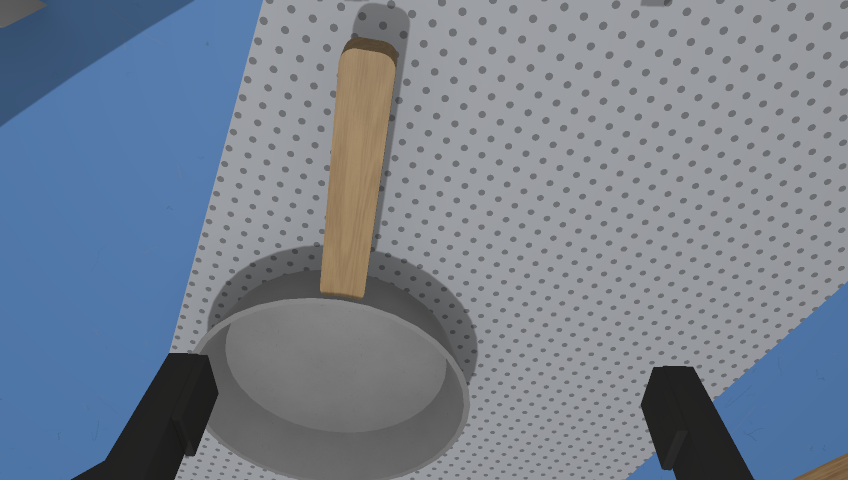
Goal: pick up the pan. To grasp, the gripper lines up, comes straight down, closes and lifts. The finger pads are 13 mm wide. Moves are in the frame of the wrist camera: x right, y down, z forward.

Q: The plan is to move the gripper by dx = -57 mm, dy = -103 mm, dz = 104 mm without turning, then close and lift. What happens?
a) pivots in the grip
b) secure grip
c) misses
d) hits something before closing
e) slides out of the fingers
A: a

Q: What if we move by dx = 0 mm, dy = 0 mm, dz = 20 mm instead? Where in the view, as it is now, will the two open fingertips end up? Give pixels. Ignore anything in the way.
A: (240, 356) and (617, 366)

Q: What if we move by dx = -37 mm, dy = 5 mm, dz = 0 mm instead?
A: (55, 394) and (485, 405)

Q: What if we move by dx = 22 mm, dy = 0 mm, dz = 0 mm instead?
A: (310, 373) and (743, 385)

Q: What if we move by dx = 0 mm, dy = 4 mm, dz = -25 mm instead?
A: (167, 423) and (695, 437)

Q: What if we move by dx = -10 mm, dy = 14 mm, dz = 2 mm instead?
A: (173, 430) and (599, 442)

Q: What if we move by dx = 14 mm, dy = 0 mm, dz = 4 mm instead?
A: (278, 369) and (698, 381)
